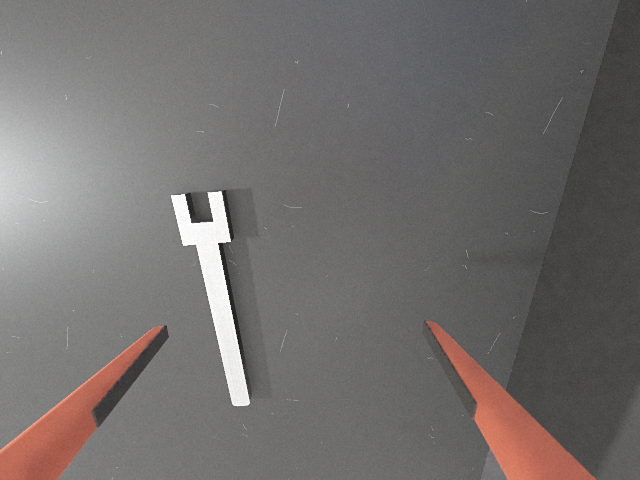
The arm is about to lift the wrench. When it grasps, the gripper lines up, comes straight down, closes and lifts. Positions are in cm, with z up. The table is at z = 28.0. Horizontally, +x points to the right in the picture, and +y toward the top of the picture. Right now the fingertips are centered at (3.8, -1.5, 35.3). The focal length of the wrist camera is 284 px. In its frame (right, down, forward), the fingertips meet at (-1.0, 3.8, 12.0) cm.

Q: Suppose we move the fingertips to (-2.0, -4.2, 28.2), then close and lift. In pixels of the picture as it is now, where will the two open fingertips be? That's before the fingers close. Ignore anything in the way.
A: (141, 301) and (299, 299)

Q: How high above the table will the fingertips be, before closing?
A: 0.2 cm

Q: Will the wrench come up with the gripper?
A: Yes.

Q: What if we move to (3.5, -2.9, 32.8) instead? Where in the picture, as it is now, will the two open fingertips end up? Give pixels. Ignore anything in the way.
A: (190, 324) and (397, 321)

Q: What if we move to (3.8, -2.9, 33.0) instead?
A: (195, 326) and (403, 323)

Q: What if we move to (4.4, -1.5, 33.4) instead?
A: (200, 307) and (421, 303)

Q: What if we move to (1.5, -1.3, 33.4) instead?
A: (139, 304) and (362, 300)
